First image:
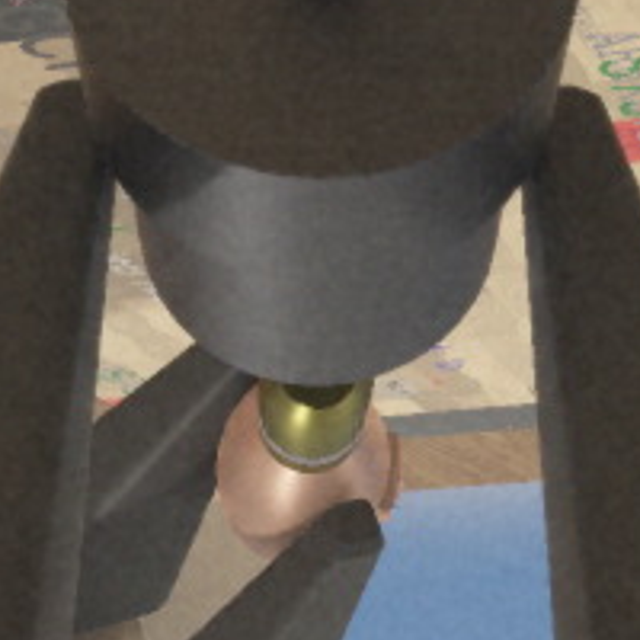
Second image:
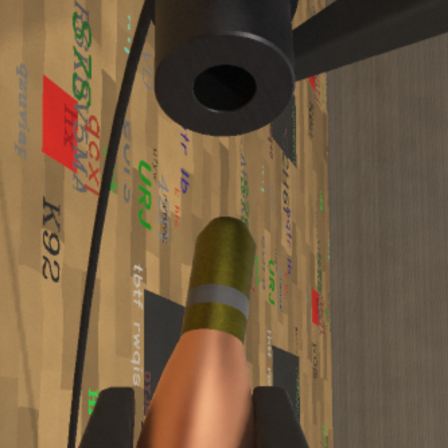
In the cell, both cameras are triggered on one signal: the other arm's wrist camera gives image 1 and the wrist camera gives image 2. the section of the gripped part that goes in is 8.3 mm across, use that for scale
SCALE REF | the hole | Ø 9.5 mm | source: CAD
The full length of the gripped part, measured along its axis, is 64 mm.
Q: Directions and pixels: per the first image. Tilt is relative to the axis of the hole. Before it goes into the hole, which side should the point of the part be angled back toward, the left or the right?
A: It should be angled back toward the left.
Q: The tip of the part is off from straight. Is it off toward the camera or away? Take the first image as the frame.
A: toward
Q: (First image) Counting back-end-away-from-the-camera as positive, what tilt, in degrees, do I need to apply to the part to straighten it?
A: -8 degrees
